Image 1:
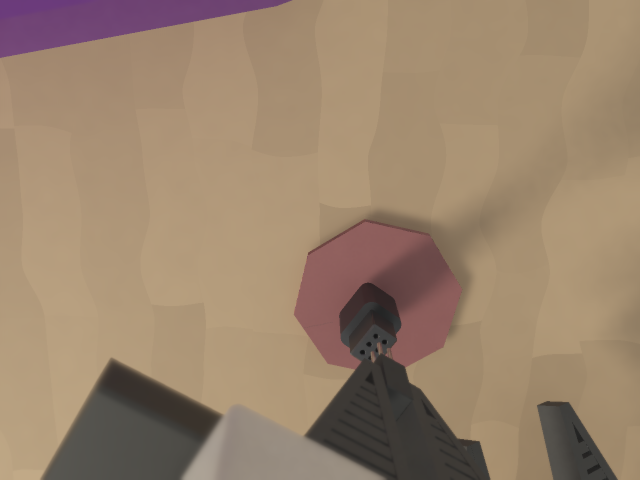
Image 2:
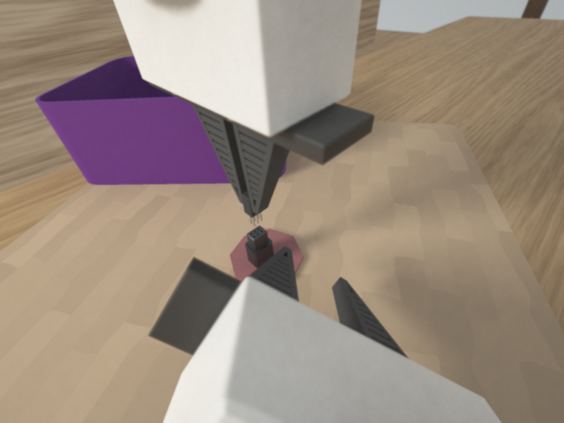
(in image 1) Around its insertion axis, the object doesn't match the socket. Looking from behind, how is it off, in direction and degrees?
Counter-clockwise by 4°
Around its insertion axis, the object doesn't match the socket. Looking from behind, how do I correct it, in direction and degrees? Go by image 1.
Clockwise by 4°
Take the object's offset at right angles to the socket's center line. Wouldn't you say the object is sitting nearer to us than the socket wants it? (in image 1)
Yes
